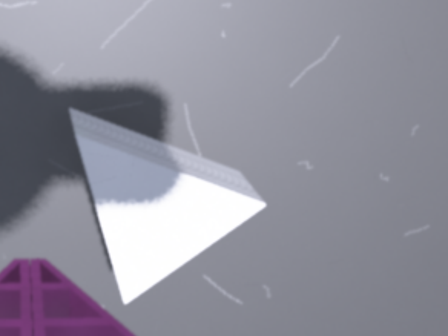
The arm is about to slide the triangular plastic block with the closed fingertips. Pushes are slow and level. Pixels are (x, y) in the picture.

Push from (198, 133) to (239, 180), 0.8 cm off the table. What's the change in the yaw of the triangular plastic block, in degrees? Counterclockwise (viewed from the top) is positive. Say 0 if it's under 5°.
-16
